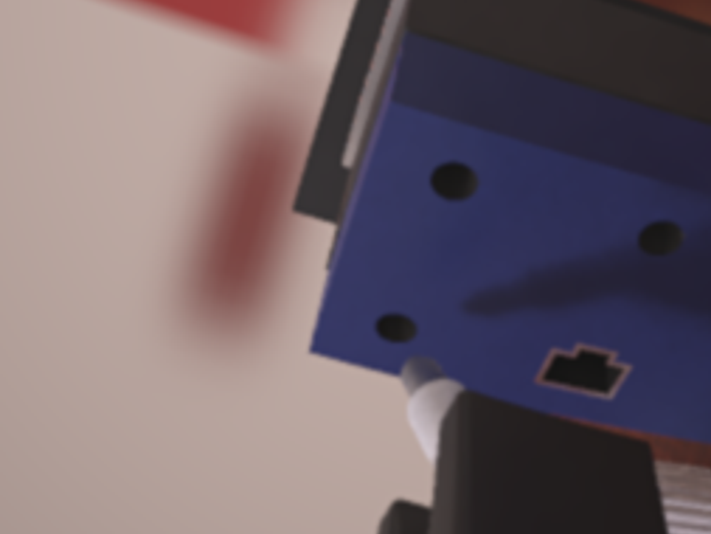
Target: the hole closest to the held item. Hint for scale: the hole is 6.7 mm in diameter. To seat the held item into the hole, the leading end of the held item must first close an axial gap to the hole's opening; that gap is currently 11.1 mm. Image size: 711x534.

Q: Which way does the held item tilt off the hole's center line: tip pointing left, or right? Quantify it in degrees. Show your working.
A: Tip at (414, 363)
10 mm back along its center line: (435, 401)
If it were straight, that would be at (409, 416)
The difference has a component of 24.4 px right
At about 7.48 px/mm, that's 24.4 / 7.48 = 3.3 mm
Its tail end leans asin(3.3 / 10) = 19° that way, so its tip points left
So: left, 19°
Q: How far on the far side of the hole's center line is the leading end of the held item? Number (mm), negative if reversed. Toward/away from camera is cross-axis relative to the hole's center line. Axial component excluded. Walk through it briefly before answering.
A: Tip at (414, 363), hole at (396, 328)
Gap along the axis ≈ 11.1 mm
Pushed straight in, it lands at (421, 311)
Its miss has a component of 20.8 px towards the camera
Scale that way ≈ 4.56 px/mm
Offset = 20.8 / 4.56 = 4.6 mm
So: -4.6
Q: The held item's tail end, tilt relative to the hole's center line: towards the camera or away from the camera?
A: towards
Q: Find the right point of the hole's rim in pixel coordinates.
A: (417, 331)
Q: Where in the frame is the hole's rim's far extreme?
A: (394, 343)
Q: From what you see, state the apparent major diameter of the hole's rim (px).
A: 43 px
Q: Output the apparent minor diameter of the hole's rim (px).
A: 30 px
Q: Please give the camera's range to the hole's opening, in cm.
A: 15.0 cm
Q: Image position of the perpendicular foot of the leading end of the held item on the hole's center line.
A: (388, 381)
